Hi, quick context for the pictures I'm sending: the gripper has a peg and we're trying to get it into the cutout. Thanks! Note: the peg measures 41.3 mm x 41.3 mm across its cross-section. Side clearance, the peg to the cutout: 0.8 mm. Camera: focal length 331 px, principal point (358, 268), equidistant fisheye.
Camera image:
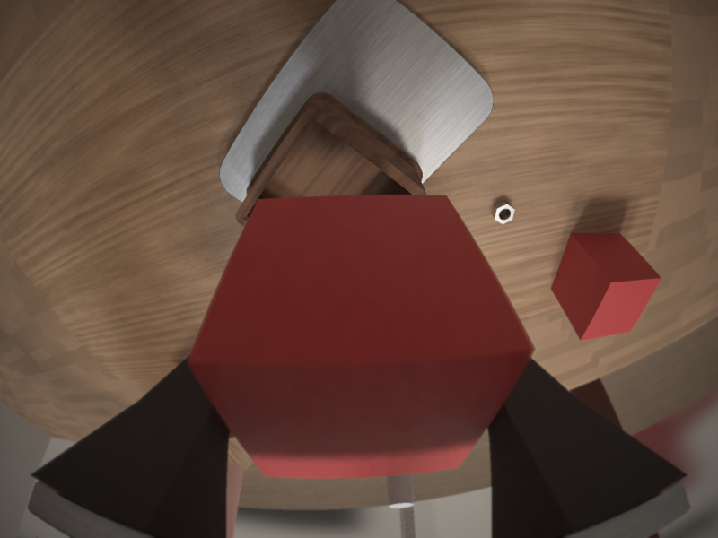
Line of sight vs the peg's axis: 37°
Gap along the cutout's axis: 37.0 mm
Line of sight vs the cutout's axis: 27°
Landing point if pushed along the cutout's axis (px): (354, 204)
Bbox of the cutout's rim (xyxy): [245, 120, 416, 275]

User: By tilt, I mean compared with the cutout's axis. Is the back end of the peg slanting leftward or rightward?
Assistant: It slants rightward.

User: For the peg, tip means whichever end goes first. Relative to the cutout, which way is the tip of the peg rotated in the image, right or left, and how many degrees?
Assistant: Left, 2 degrees

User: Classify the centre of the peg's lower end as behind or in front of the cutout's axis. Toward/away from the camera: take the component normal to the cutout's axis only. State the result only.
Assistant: In front

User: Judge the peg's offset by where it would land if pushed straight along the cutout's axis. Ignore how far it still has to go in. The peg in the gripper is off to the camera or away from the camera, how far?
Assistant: To the camera, 1.8 mm.

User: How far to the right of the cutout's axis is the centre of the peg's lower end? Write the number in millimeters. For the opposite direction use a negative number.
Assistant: 9.1
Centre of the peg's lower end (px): (353, 272)
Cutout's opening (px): (327, 206)

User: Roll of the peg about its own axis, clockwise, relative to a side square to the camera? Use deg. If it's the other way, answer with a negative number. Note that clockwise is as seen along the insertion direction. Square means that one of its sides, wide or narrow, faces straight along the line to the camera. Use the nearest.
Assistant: 2
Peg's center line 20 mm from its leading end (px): (357, 332)
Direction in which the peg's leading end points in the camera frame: [-0.05, -0.60, 0.80]
